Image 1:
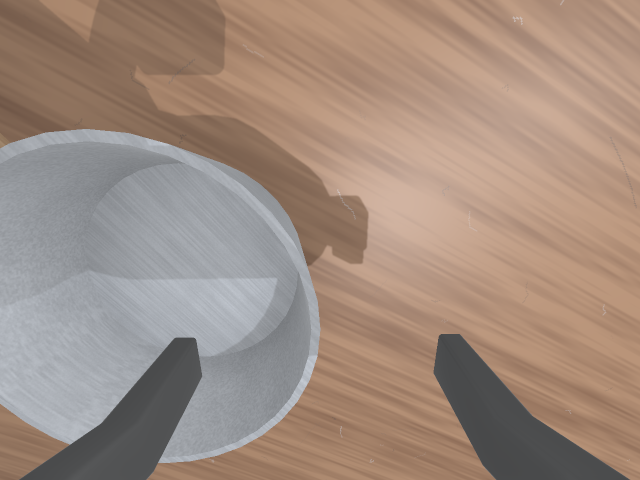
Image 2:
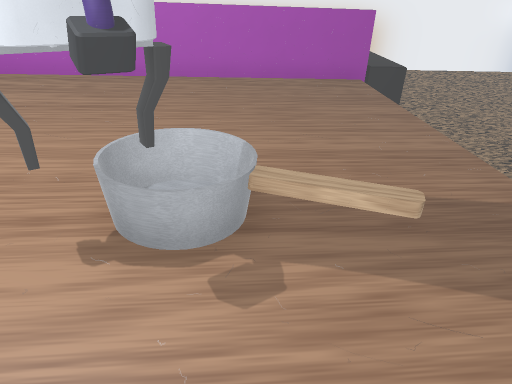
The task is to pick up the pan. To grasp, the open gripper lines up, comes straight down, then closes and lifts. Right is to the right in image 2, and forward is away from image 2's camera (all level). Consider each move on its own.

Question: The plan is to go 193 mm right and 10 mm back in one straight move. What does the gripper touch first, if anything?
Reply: Nothing

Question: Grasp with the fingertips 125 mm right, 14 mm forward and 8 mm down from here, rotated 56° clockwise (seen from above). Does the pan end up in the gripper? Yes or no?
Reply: No
